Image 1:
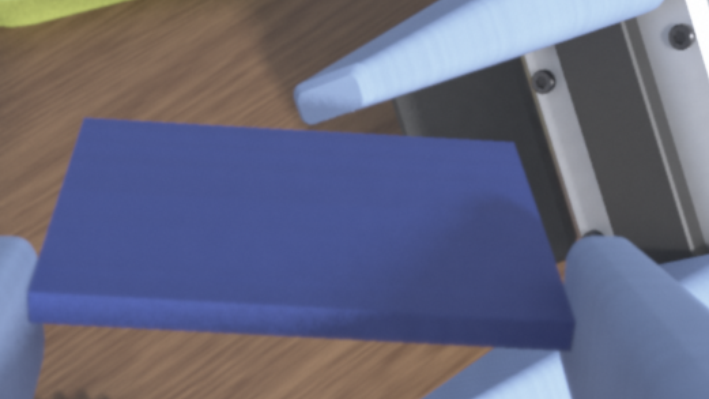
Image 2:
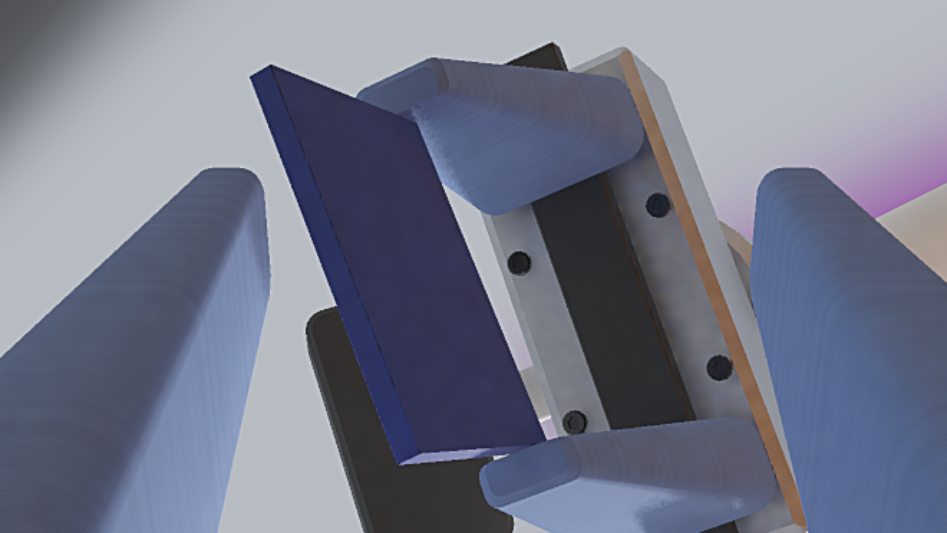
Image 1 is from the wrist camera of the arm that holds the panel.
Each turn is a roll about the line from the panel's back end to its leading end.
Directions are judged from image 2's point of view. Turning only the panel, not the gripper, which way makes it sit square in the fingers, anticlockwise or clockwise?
Clockwise

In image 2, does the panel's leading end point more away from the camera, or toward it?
Toward

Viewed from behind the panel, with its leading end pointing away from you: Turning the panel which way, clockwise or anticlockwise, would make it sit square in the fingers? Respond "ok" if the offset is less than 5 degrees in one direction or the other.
ok
